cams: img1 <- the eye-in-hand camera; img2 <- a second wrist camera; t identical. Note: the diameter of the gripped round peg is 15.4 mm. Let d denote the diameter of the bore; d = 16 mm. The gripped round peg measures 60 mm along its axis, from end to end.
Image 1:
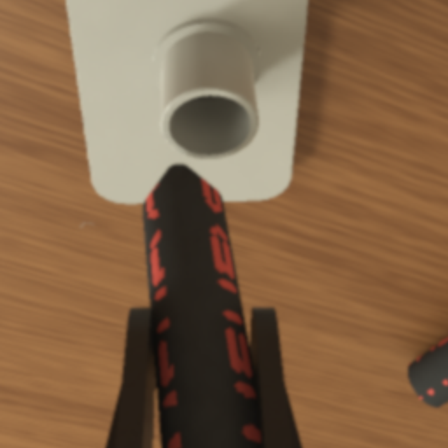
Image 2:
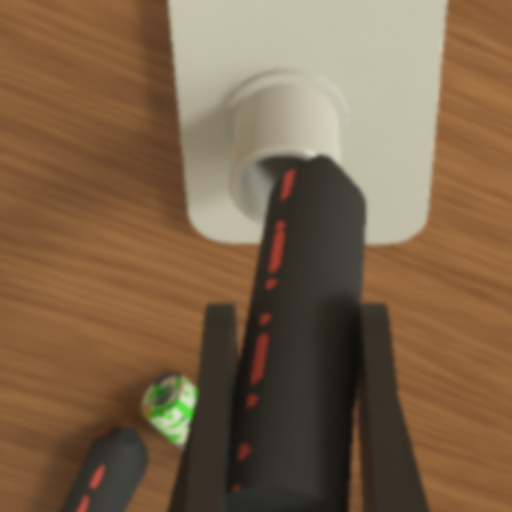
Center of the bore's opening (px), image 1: (209, 126)
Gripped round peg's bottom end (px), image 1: (178, 172)
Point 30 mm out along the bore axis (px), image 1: (216, 251)
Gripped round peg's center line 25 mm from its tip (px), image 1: (192, 277)
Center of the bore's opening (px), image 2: (284, 190)
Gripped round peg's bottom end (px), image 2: (322, 165)
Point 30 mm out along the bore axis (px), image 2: (279, 333)
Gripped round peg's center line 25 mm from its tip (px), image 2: (308, 283)
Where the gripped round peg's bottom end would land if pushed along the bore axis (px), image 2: (322, 151)
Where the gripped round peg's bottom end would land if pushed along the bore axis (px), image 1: (178, 158)
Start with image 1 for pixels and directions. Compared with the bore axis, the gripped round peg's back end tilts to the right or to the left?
Right
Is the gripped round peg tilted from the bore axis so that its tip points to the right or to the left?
Left
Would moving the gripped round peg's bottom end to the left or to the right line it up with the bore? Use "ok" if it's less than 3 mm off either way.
Right
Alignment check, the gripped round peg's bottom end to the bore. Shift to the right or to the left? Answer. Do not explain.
Right
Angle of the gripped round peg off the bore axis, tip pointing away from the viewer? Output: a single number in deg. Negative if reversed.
-0.3
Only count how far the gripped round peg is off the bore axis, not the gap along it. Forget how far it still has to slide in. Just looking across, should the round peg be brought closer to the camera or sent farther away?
closer
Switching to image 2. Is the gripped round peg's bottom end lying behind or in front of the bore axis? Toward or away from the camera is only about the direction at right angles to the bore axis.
In front
